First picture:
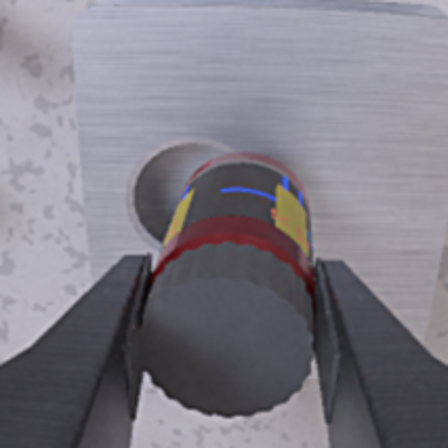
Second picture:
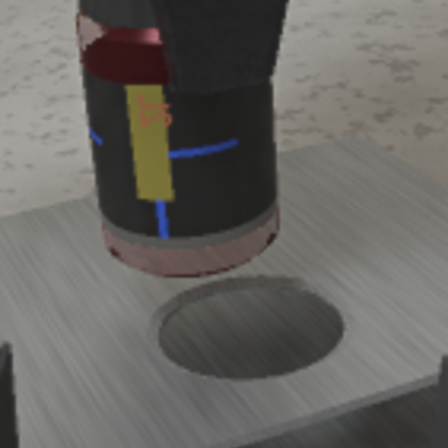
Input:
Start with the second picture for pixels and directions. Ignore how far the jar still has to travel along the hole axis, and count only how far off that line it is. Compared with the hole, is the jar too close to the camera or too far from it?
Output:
Too far

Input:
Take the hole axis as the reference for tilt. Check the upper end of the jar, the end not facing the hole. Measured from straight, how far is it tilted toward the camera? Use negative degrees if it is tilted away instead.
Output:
4°

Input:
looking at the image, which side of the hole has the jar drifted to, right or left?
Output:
left

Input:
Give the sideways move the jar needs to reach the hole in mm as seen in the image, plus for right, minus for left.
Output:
+9.2 mm
